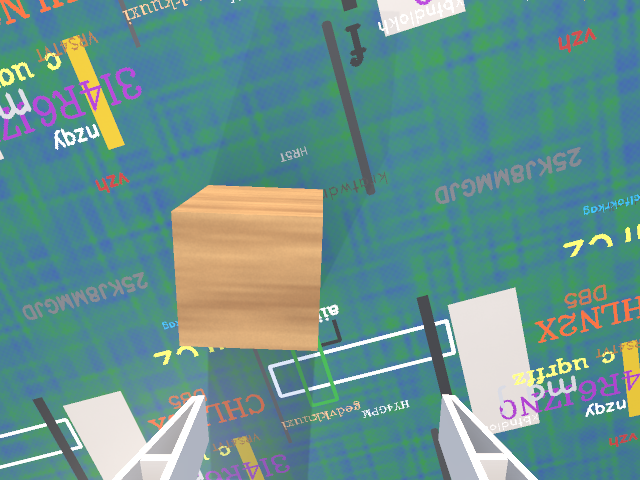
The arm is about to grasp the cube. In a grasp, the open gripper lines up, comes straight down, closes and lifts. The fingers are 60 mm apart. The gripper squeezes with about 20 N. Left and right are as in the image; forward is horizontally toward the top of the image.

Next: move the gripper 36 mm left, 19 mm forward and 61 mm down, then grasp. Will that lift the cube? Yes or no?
No

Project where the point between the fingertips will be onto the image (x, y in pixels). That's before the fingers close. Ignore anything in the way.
[228, 264]
